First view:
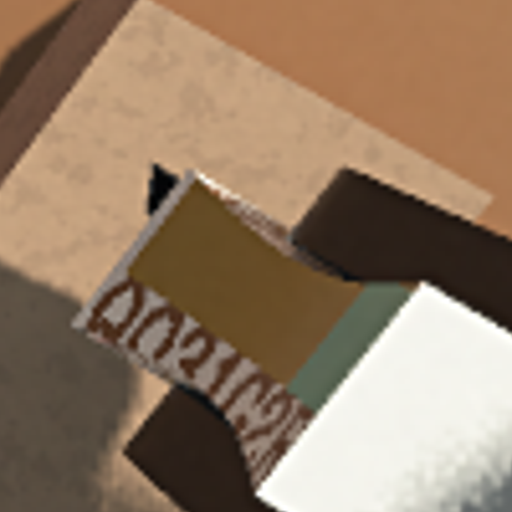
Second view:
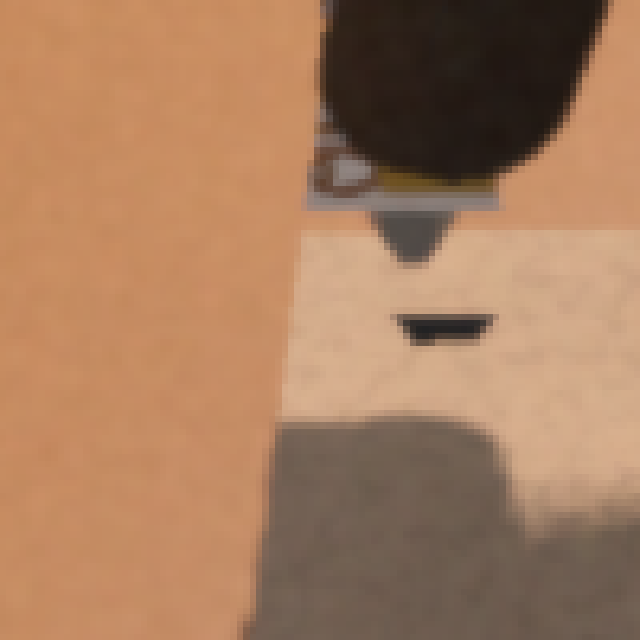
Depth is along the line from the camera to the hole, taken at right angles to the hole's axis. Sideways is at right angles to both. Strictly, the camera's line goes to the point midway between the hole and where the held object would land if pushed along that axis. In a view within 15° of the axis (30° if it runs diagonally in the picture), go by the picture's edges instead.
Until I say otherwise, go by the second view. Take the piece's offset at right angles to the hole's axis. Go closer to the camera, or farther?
Farther.

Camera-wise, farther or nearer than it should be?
Nearer

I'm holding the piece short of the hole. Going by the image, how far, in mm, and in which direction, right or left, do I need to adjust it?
1.9 mm, right

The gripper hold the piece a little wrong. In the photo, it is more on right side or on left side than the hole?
Left side

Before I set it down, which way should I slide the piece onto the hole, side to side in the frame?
Right
